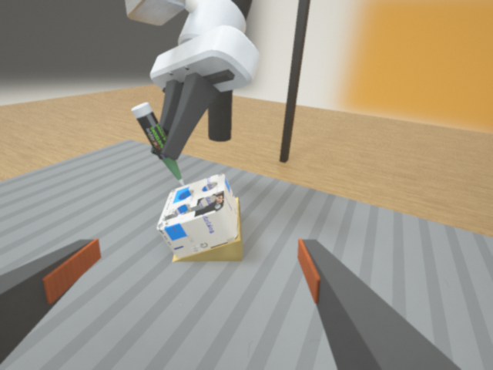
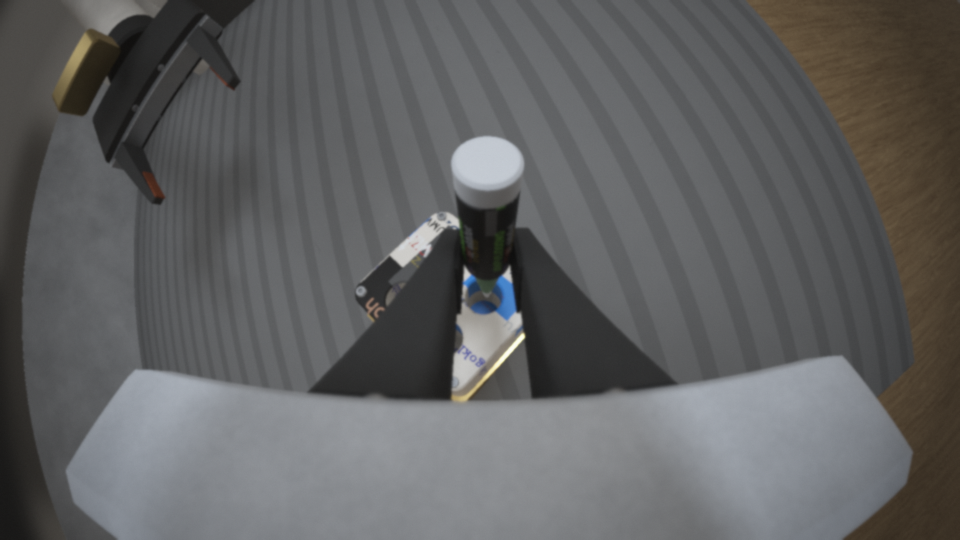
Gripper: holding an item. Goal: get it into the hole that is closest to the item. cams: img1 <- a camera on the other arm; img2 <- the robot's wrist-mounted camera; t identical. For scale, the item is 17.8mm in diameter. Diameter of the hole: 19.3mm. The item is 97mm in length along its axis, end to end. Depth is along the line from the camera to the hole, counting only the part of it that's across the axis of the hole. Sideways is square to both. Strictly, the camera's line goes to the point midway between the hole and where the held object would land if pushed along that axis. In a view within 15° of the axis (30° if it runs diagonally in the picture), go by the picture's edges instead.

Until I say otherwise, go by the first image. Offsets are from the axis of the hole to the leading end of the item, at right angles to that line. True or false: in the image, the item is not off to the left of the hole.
True
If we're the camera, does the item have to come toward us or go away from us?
toward us
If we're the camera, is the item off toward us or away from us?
away from us
